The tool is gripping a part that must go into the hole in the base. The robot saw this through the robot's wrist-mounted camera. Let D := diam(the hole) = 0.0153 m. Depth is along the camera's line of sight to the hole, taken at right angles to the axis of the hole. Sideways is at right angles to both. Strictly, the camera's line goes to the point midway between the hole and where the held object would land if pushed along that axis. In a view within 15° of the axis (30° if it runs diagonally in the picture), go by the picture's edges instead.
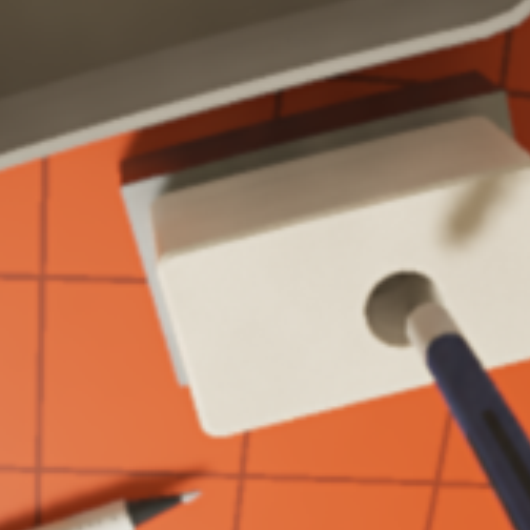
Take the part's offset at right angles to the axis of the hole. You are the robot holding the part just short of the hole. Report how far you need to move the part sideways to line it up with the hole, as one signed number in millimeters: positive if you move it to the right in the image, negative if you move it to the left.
-2.3 mm
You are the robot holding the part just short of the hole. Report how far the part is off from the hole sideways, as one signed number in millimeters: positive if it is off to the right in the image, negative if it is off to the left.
+2.3 mm
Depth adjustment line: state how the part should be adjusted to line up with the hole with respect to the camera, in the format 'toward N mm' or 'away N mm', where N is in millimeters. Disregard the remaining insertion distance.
away 1.3 mm
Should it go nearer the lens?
No
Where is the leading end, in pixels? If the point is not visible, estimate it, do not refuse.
[428, 323]
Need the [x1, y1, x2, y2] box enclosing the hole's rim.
[364, 270, 445, 346]
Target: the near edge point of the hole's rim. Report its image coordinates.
[385, 276]
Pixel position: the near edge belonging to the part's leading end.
[419, 309]
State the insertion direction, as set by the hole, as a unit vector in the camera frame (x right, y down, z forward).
[0.00, -0.53, 0.85]
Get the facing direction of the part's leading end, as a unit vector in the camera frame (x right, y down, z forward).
[0.00, -0.53, 0.85]
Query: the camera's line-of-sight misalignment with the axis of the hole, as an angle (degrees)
25.7
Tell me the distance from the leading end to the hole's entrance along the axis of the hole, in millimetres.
12.3
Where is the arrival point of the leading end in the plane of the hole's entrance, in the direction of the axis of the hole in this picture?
[412, 297]
